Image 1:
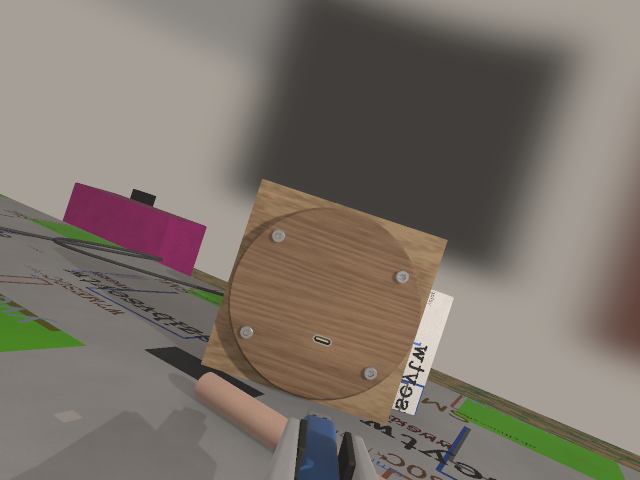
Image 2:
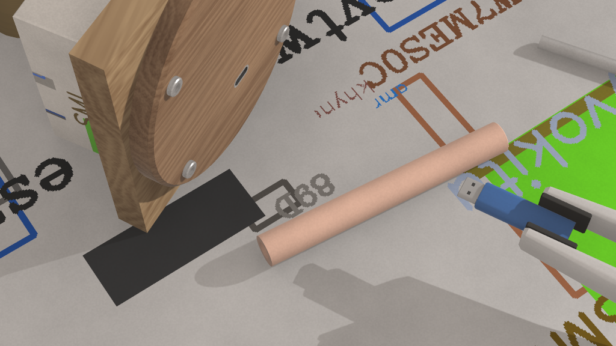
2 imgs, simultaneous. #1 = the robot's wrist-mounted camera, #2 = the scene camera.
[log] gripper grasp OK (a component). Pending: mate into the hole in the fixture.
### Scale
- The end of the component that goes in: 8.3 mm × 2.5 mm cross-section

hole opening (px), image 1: (322, 340)
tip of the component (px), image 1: (318, 416)
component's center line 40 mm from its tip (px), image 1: (318, 478)
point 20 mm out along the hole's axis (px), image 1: (322, 349)
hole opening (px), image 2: (241, 76)
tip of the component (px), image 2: (462, 186)
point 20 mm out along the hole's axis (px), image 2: (289, 98)
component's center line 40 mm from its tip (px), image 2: (568, 235)
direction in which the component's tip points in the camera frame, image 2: [-0.88, -0.42, 0.24]
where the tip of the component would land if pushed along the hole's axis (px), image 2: (242, 85)
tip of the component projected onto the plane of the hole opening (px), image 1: (319, 352)

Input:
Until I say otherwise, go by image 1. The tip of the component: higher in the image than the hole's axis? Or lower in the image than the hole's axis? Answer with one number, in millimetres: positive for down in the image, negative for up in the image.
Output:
6.1

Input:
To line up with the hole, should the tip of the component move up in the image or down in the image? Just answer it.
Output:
up
